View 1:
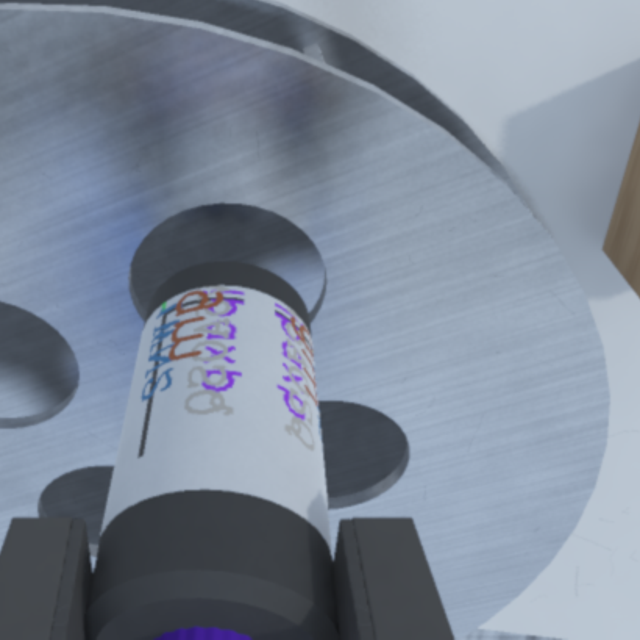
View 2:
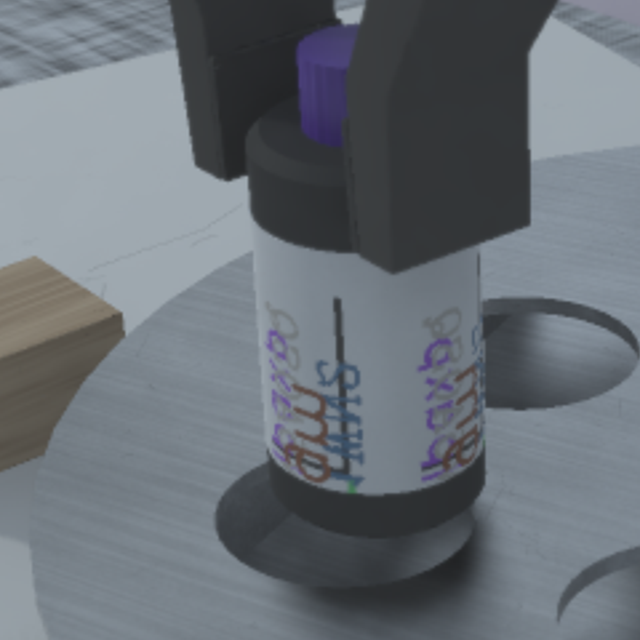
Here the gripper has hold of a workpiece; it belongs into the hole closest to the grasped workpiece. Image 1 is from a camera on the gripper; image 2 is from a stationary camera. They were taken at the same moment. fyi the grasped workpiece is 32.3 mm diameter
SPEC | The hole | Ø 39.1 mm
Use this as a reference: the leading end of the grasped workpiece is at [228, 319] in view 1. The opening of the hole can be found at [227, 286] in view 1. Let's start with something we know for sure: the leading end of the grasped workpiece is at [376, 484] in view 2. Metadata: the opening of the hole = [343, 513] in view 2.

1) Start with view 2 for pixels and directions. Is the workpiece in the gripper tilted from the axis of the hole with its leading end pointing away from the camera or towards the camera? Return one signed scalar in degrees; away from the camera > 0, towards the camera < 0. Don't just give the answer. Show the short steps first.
If it were straight, the workpiece would be seen about 58° from end-on
It's seen about 56° from end-on
Its tail end leans 58 - 56 = 2° towards the camera, so its leading end points away from the camera
So: 2

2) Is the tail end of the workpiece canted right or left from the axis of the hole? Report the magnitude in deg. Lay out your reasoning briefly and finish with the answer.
Leading end at [376, 484]
30 mm back along its center line: [368, 312]
If it were straight, that would be at [364, 310]
The difference has a component of 4.2 px right
At about 6.94 px/mm, that's 4.2 / 6.94 = 0.6 mm
Its tail end leans asin(0.6 / 30) = 1° that way, so its leading end points left
So: Right, 1°

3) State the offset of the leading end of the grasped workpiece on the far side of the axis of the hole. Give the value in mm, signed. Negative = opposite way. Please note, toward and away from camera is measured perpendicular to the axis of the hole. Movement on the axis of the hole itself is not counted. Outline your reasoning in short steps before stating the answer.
View 2: leading end at [376, 484], hole at [343, 513]
View 1: leading end at [228, 319], hole at [227, 286]
Let g be the gap along the axis, d the offset away from view 2's camera, and s the offset to the right in view 2
s ≈ 5.2 mm
In view 2 it looks 4.1 mm out along the axis: 0.84 g + 0.54 d = 4.1
In view 1 it looks 0.2 mm across the axis (right is positive): 0.84 d - 0.54 s = 0.2
Solving: g = 2.6 mm, d = 3.6 mm
So: 3.6
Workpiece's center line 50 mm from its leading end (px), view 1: [213, 574]
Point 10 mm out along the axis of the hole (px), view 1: [226, 321]
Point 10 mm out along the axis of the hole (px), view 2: [339, 456]
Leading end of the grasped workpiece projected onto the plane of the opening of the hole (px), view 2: [377, 498]
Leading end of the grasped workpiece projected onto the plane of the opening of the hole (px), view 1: [228, 310]
